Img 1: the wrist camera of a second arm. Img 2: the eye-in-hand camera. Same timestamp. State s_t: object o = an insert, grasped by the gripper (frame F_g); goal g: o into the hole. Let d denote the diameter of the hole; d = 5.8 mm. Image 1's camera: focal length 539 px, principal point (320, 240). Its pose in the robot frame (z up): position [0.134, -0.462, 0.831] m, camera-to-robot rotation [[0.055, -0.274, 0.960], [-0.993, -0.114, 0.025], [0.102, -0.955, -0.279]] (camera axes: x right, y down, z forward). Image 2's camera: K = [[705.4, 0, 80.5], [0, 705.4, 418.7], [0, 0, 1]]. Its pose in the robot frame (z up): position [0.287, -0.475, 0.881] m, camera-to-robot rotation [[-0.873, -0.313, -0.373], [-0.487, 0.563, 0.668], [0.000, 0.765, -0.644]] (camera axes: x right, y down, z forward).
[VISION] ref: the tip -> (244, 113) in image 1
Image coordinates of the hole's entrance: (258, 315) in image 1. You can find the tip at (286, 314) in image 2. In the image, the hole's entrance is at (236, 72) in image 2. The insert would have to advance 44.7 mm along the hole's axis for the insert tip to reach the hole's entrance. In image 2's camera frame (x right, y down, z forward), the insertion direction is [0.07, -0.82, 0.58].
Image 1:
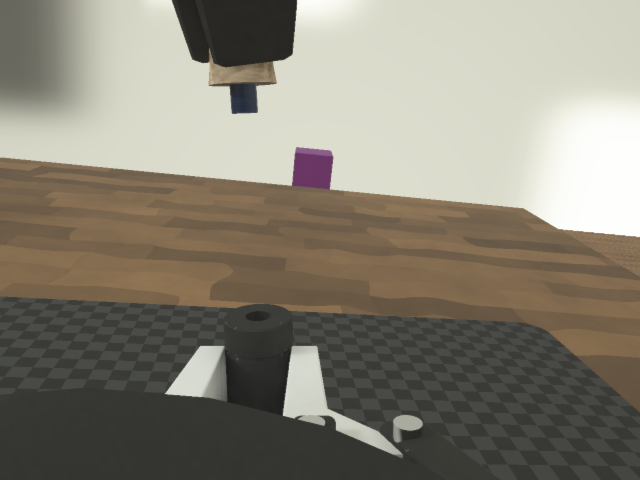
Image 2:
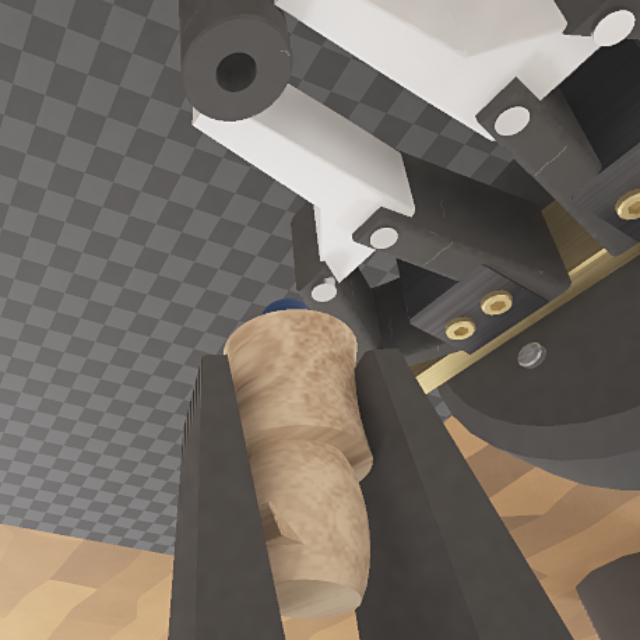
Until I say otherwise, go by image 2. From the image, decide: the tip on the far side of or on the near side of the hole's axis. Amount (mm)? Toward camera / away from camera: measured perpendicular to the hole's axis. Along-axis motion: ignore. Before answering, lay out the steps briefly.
Image 2: tip at (286, 314), hole at (236, 72)
Image 1: tip at (244, 113), hole at (258, 315)
Let g be the gap along the axis, d the offset away from image 2's camera, and s the offset to the right in image 2
s ≈ 2.3 mm
In image 2 it looks 24.6 mm out along the axis: 0.49 g + 0.87 d - 0.02 s = 24.6
In image 1 it looks 39.8 mm out along the axis: 0.92 g - 0.23 d - 0.31 s = 39.8
Solving: g = 44.8 mm, d = 3.1 mm
=> 3.1 mm to the far side
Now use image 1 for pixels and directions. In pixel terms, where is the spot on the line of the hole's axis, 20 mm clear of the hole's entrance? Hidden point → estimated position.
(255, 230)
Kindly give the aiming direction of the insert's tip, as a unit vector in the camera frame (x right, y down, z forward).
[0.04, 0.97, 0.22]
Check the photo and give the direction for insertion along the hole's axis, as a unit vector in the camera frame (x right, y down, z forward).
[0.00, 0.97, 0.26]
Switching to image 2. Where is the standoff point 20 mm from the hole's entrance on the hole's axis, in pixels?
(245, 157)
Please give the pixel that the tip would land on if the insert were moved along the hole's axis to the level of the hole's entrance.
(254, 88)
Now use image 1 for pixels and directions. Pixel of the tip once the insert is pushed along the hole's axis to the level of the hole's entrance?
(252, 322)
